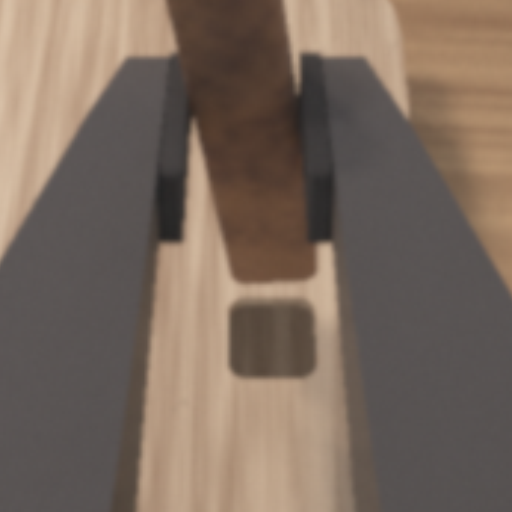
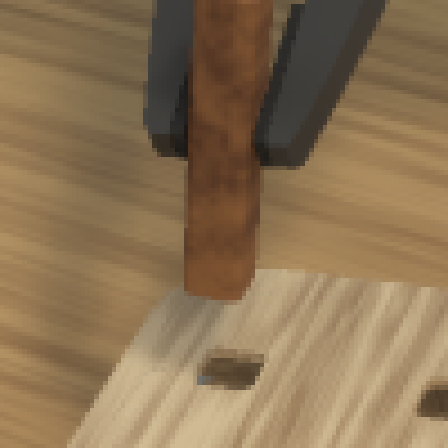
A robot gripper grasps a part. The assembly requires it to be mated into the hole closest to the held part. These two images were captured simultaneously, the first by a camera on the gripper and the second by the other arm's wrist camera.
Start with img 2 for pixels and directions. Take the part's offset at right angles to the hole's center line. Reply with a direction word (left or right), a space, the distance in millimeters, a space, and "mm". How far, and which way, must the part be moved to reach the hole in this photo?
right 0.6 mm

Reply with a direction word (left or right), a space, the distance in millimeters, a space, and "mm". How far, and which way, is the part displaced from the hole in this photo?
left 0.6 mm

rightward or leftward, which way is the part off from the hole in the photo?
leftward

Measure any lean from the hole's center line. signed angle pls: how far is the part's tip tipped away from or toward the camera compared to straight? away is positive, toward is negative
+2°

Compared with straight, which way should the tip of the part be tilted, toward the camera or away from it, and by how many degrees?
Toward the camera, 2°

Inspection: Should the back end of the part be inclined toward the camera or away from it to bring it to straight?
The back end should be inclined 2° away from the camera.

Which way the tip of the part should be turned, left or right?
It should be turned to the right.

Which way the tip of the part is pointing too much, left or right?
It points too much to the left.

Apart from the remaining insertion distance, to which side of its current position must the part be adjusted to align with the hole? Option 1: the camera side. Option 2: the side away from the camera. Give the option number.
2

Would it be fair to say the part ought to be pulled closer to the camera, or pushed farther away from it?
pushed

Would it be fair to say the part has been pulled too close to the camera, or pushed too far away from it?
pulled
